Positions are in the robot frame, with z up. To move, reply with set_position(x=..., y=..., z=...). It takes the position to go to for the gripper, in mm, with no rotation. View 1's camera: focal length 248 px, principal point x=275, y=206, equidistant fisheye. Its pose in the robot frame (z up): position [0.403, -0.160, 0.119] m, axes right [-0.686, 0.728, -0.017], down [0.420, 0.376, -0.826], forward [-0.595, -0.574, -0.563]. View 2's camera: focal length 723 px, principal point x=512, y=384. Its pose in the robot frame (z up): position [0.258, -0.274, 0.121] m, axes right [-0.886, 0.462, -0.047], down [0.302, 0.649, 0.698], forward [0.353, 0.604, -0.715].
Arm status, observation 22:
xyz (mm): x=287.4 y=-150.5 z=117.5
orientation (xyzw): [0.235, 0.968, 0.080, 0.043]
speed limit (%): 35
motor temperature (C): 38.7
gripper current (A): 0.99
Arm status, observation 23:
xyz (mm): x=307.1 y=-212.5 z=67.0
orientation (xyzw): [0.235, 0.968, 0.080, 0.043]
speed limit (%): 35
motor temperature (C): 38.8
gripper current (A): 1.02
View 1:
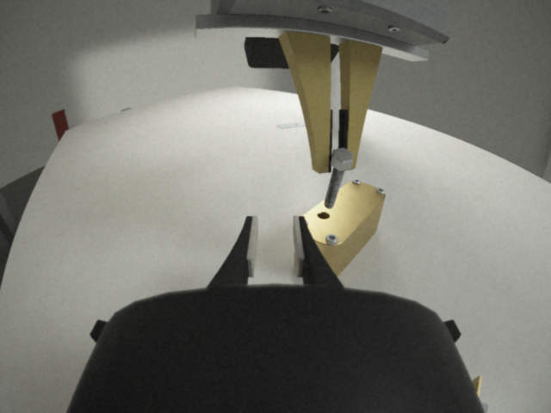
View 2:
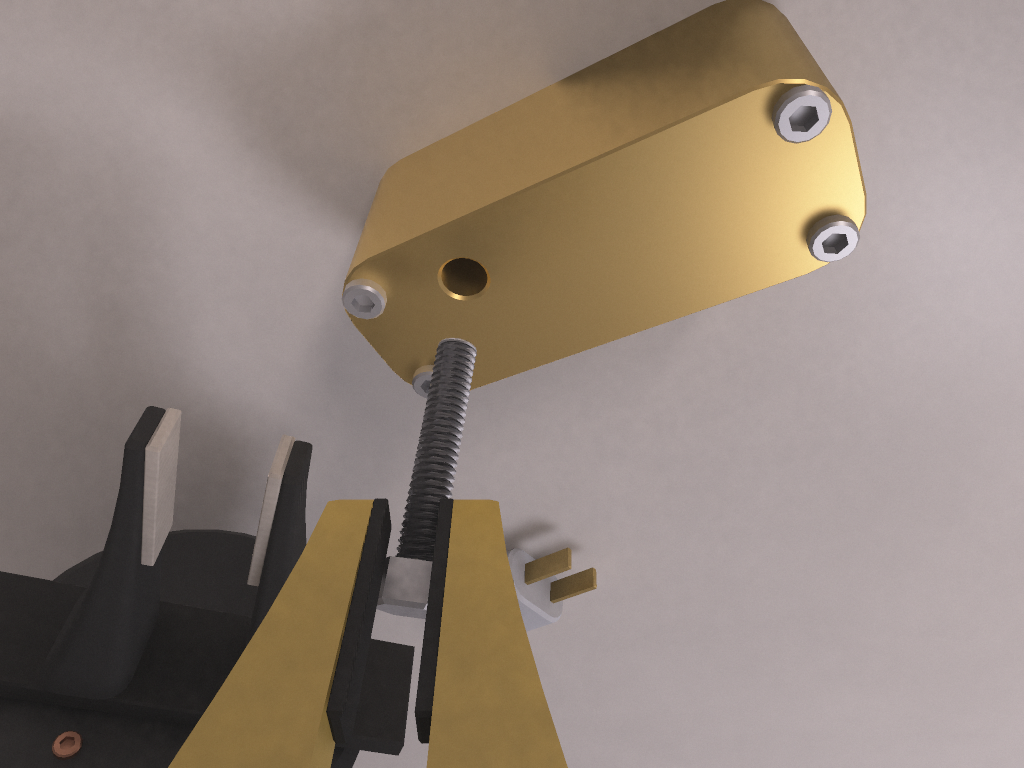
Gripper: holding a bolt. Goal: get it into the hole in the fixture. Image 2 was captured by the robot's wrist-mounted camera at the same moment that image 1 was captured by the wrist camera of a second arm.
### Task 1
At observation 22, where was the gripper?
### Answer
x=287.4 y=-150.5 z=117.5
